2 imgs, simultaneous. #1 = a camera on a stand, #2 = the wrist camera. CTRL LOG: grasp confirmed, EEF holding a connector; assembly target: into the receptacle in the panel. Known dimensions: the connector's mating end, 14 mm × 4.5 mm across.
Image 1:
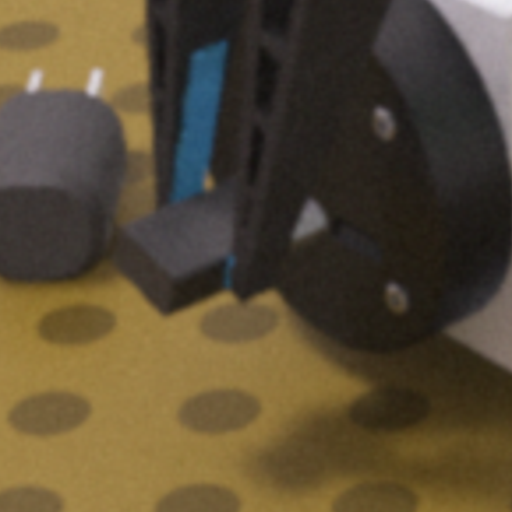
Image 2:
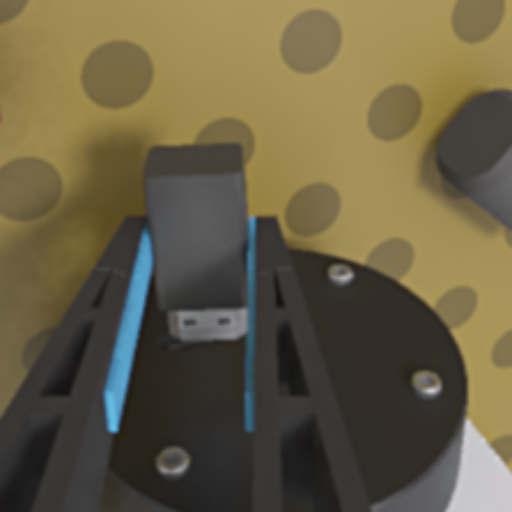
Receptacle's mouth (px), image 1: (355, 238)
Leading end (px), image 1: (303, 201)
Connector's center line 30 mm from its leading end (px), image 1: (170, 260)
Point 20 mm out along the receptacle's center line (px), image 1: (269, 278)
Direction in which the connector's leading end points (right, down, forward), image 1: [0.71, -0.36, 0.60]
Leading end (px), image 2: (209, 331)
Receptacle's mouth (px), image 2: (195, 337)
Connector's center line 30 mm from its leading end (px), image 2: (196, 191)
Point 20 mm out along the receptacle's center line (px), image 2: (190, 253)
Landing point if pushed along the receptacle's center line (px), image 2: (211, 381)
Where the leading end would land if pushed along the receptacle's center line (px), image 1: (353, 179)

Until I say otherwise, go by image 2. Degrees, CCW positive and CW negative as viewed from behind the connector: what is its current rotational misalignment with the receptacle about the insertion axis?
-21°

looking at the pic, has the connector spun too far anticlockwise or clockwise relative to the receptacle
clockwise

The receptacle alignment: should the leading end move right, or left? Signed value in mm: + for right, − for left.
-2.7

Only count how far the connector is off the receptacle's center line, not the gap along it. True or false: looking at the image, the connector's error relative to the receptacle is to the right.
True

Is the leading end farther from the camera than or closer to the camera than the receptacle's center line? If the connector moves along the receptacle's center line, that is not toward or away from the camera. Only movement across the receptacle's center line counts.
Closer

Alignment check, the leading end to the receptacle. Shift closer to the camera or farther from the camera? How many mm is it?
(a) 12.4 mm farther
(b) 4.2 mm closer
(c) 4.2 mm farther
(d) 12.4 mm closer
a

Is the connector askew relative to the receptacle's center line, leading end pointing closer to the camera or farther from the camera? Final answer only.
Farther

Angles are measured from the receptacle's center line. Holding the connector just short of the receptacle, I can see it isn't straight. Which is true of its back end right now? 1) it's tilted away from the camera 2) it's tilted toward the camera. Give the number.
2

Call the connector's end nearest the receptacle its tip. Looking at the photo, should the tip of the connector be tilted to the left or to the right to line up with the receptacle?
To the left.
